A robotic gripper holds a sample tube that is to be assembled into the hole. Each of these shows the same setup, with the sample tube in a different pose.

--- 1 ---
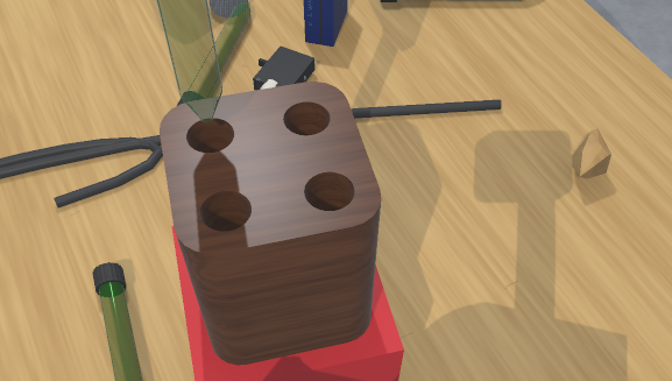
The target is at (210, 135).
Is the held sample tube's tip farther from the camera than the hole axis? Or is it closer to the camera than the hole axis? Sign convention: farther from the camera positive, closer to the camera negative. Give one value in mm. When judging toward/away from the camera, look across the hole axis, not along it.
0.0
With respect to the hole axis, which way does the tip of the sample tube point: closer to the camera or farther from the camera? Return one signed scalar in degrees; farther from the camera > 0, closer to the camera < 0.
0
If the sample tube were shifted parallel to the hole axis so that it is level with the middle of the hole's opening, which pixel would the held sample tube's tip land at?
(210, 135)

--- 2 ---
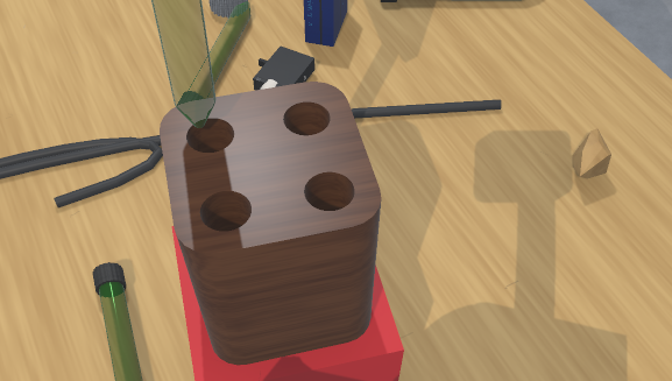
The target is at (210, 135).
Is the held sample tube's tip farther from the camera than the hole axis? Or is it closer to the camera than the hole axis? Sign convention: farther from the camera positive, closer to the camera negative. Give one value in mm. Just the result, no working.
4.1
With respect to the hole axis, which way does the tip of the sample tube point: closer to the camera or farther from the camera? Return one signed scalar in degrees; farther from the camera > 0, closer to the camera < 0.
5
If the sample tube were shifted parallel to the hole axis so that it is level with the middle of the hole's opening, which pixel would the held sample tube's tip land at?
(199, 125)

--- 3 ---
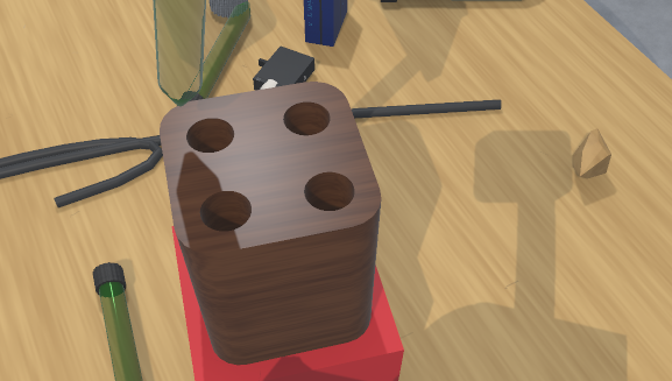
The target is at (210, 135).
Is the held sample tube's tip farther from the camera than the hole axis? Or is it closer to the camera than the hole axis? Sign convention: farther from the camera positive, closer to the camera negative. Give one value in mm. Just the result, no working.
3.2
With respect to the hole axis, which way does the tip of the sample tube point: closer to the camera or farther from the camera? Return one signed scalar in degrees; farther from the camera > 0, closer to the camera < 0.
17
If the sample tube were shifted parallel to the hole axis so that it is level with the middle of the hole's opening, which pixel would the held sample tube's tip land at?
(187, 130)

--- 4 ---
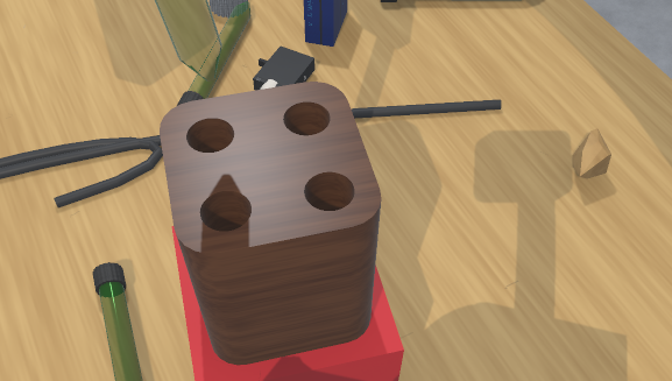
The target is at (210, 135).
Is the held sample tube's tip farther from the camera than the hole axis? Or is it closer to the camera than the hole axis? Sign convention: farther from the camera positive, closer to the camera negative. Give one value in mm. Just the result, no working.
0.8
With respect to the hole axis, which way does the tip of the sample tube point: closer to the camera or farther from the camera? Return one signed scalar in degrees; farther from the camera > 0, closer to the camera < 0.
6
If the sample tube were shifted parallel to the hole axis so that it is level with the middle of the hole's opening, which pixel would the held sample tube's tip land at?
(220, 131)

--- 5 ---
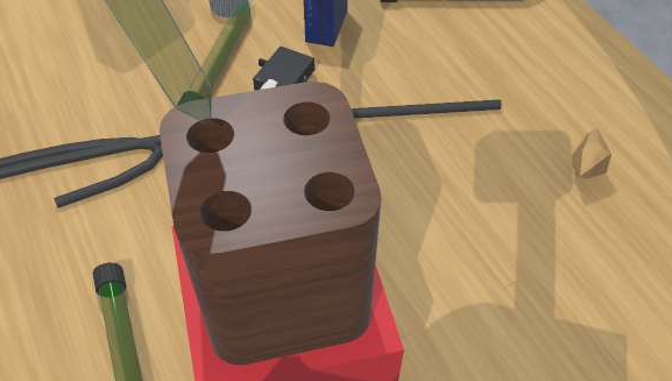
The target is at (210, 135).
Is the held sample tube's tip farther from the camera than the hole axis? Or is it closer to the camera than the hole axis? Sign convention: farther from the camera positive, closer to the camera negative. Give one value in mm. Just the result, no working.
0.2
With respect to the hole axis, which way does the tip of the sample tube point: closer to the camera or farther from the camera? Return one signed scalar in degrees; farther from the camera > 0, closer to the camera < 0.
2
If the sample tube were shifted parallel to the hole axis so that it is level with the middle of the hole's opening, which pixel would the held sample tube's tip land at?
(209, 134)

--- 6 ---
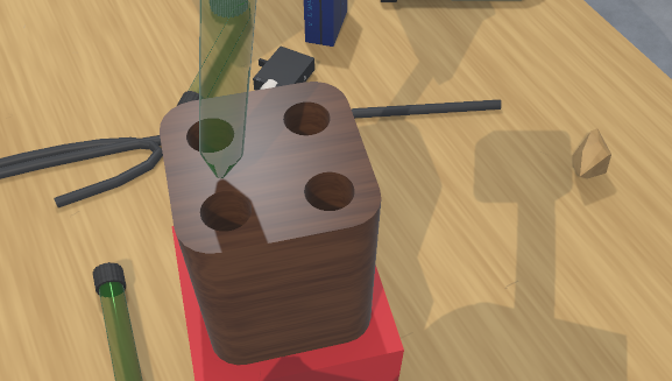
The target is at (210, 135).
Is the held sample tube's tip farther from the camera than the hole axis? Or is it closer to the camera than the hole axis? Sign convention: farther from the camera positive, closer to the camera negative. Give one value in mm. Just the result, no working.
-15.0
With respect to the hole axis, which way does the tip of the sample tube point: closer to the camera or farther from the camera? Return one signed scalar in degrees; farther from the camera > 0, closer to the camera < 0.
4
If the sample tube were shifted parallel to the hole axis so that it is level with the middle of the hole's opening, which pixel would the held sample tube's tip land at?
(221, 178)

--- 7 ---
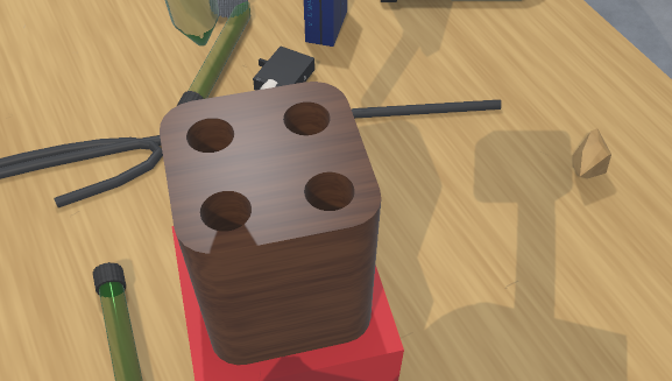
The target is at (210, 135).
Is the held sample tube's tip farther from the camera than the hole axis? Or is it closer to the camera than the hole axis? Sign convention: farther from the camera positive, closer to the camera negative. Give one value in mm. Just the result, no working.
0.4
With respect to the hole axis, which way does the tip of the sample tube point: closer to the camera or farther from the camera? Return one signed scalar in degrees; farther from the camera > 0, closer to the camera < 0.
16
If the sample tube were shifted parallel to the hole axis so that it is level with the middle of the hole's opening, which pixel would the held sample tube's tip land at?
(219, 132)

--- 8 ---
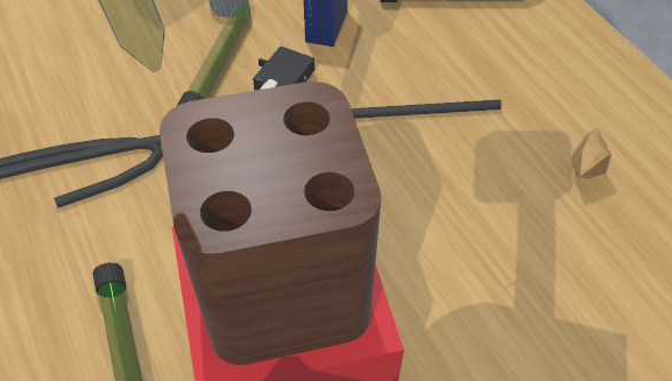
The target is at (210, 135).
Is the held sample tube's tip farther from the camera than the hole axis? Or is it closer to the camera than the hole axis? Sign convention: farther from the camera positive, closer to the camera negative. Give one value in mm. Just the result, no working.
-1.6
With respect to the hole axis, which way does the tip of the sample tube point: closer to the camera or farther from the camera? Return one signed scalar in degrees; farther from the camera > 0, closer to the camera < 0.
1
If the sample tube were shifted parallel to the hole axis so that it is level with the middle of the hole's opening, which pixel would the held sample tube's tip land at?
(176, 146)
